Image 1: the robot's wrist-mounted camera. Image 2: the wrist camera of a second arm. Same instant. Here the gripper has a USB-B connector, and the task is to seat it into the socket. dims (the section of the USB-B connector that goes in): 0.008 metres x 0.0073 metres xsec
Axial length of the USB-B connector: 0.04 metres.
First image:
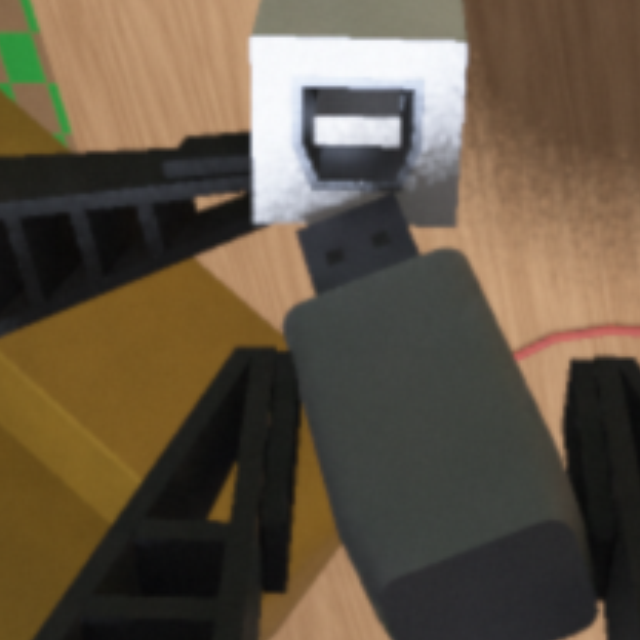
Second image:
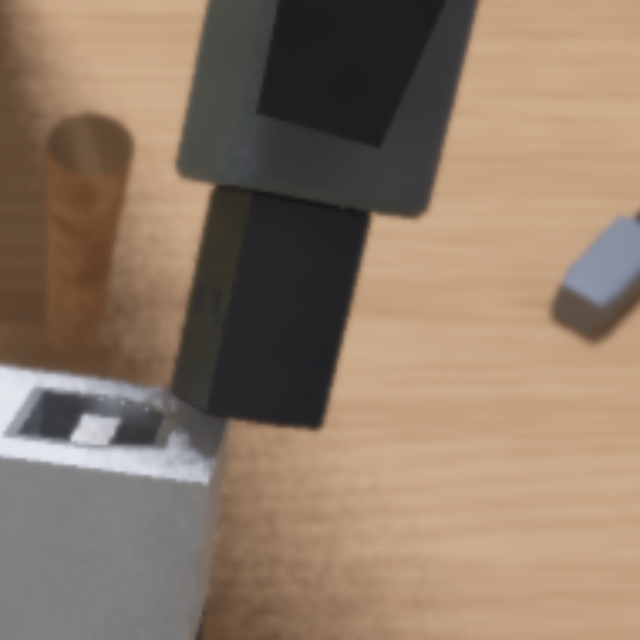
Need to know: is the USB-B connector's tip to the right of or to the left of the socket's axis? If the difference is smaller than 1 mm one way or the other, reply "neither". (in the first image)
neither

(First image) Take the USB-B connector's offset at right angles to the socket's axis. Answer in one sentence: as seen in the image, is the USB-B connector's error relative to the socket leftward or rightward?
Its error is rightward.

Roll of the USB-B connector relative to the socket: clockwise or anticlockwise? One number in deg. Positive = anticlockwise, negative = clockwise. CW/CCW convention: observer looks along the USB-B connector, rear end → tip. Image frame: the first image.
+20

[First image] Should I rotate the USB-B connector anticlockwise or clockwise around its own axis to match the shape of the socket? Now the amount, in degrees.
Clockwise, 20°

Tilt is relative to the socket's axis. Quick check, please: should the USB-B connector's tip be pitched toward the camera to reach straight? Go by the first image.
No

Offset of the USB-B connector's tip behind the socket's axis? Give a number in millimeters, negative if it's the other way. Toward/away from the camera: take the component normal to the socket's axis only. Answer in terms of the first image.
+8.6
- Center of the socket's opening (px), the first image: (357, 135)
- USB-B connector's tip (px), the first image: (358, 247)
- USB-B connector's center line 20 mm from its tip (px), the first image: (415, 400)
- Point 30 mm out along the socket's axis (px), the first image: (344, 335)
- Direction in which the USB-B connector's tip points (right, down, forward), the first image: [-0.20, -0.55, 0.81]
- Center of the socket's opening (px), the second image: (94, 420)
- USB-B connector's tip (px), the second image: (246, 414)
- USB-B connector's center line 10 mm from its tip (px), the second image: (285, 235)
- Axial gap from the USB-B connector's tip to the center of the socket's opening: 1.4 mm
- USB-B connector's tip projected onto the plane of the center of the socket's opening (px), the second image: (243, 438)
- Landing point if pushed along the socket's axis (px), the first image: (359, 239)

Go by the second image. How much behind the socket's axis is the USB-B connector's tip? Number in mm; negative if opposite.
-0.4

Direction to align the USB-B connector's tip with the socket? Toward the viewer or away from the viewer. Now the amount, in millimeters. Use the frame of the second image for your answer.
Away, 0.4 mm

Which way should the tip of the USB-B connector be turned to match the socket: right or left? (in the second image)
Right
